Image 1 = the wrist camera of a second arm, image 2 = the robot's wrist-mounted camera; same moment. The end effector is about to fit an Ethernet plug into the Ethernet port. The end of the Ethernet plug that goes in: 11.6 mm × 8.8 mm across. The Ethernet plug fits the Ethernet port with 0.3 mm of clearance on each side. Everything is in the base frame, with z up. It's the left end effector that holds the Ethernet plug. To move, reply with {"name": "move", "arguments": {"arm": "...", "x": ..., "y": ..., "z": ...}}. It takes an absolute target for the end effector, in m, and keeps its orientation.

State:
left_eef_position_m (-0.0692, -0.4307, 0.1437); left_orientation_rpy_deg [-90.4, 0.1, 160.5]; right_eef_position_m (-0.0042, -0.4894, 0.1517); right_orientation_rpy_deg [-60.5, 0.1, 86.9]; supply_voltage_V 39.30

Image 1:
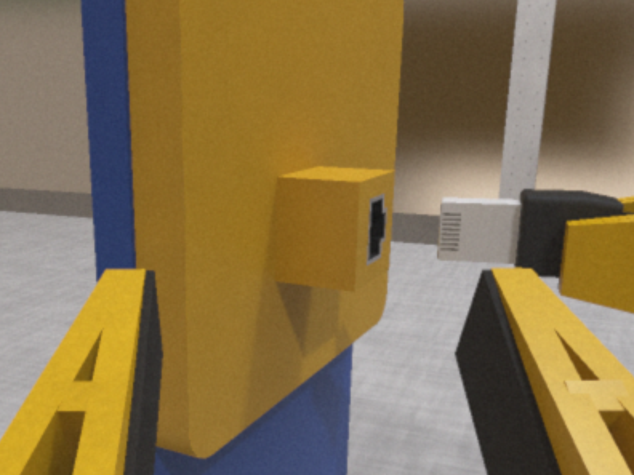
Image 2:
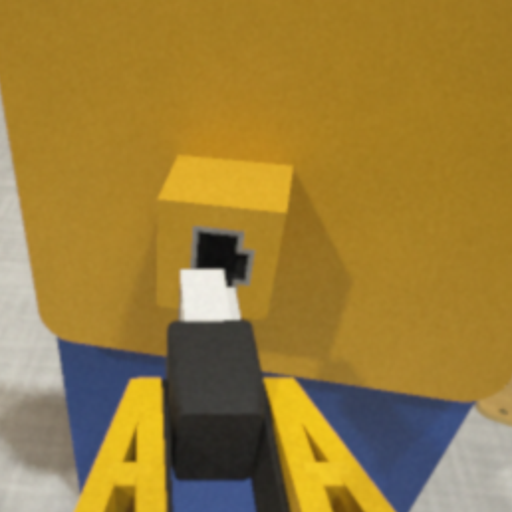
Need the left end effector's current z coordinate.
0.1437
